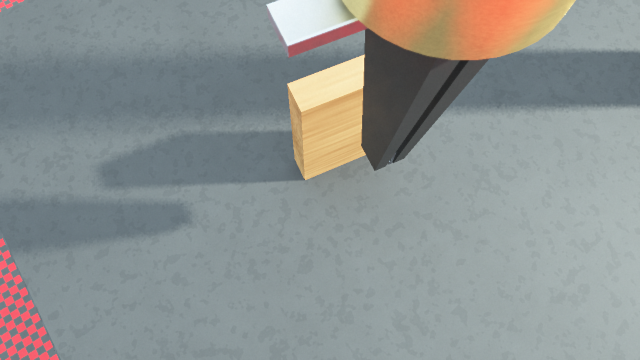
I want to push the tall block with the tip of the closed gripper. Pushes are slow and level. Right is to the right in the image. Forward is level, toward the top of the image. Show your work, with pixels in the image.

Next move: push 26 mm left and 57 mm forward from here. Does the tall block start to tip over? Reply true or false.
Center of mass: [341, 122]
Path: [382, 153] to [333, 64]
The push is 96 mm up, and the edge of the base is 10 mm past the center of mass.
Tipping takes table friction over about 0.1, and most tables have more.
Answer: true
